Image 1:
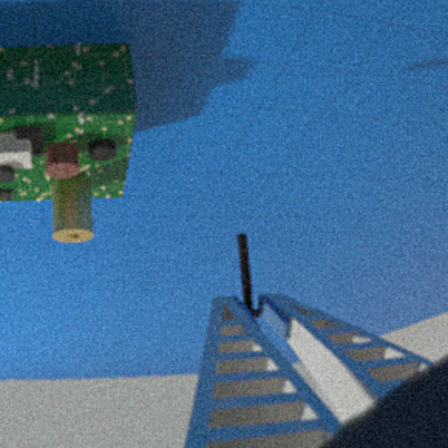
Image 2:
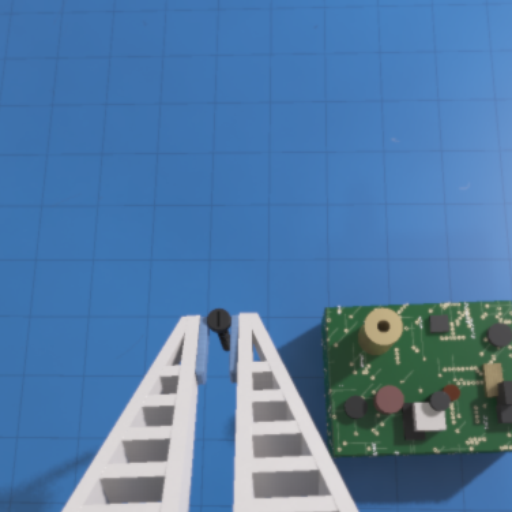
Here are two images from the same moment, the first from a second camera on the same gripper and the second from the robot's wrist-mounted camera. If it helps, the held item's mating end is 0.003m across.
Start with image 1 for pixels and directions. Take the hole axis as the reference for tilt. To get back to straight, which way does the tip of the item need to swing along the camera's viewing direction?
Away from the camera
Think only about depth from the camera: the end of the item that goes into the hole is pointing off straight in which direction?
Toward the camera
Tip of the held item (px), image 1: (241, 234)
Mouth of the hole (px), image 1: (73, 236)
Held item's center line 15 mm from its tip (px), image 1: (247, 293)
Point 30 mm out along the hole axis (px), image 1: (76, 354)
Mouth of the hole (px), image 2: (383, 326)
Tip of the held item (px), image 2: (227, 346)
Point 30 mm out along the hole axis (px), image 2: (406, 294)
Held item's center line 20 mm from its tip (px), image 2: (219, 320)
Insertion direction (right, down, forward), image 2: [0.04, 0.23, 0.97]
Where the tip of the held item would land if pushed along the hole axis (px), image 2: (228, 348)
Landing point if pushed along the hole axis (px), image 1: (240, 225)
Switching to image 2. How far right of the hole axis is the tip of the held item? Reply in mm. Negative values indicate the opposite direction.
-42
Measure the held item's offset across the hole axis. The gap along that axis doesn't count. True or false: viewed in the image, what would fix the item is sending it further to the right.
True
